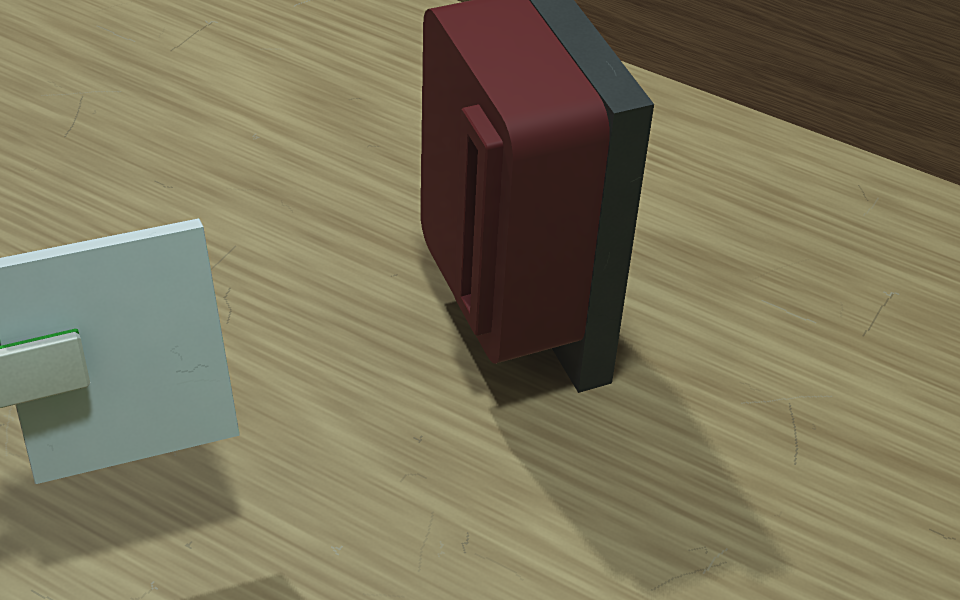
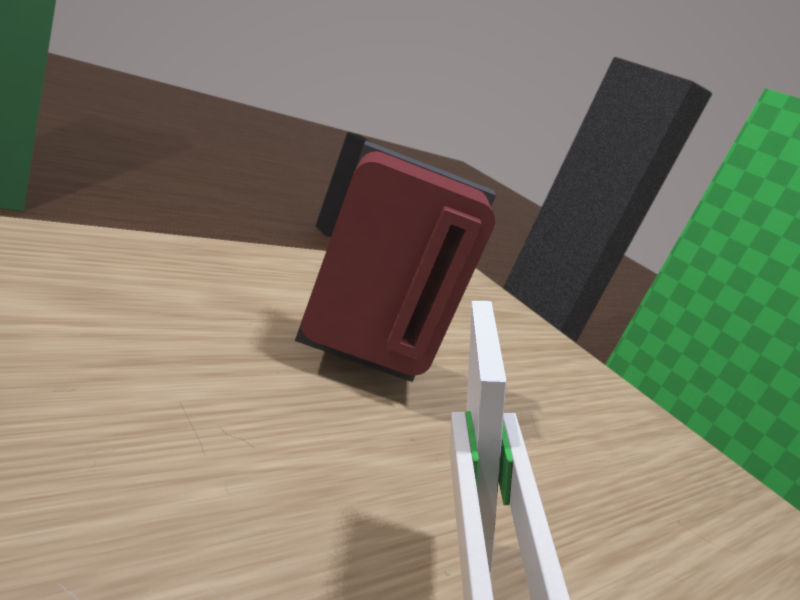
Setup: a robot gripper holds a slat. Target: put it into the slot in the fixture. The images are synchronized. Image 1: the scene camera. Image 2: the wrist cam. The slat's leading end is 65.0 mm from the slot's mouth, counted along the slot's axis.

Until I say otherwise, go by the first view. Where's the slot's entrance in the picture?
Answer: [468, 227]
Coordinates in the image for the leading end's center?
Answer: [220, 329]
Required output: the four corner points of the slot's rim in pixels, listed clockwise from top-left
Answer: [467, 134], [477, 150], [469, 312], [460, 296]
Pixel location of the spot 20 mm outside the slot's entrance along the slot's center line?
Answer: [390, 246]
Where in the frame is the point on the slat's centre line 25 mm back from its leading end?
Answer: [107, 354]
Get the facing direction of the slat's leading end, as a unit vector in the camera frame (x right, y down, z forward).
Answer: [0.94, -0.21, 0.26]
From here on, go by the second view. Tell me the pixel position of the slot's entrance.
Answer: [431, 288]
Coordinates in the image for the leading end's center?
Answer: [476, 383]
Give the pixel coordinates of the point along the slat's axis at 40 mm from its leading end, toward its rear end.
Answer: [484, 465]
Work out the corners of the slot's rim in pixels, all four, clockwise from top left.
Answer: [451, 224], [466, 230], [414, 347], [400, 342]
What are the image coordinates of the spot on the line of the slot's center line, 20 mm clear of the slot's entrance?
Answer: [433, 308]
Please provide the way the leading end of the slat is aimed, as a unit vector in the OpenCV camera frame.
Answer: [0.07, -0.36, 0.93]
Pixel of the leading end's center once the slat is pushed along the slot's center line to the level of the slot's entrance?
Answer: [461, 299]
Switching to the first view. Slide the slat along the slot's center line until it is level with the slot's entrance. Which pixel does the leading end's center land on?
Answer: [488, 261]
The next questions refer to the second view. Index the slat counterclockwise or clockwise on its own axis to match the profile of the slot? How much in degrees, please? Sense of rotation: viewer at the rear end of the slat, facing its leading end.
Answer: clockwise, 21°
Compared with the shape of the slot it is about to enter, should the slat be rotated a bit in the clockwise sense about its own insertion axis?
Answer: Yes
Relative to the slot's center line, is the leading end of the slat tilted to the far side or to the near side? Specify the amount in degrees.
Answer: far side, 1°
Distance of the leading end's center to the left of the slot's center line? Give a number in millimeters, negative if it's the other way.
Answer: -11.1
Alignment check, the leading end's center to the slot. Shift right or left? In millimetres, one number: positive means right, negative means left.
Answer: -11.1
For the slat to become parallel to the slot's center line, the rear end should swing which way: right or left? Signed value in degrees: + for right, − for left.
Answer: 2
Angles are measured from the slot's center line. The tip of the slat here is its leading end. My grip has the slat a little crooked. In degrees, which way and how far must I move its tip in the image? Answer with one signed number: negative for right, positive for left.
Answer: 2°
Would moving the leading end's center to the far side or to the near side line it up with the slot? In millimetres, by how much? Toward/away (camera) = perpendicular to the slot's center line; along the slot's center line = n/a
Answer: near side, 6.2 mm
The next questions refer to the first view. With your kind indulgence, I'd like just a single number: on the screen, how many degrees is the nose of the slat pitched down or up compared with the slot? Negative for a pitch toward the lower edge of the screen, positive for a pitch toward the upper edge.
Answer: -2°
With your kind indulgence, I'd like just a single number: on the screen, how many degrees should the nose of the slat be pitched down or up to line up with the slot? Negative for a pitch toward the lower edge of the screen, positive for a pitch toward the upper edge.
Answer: +2°
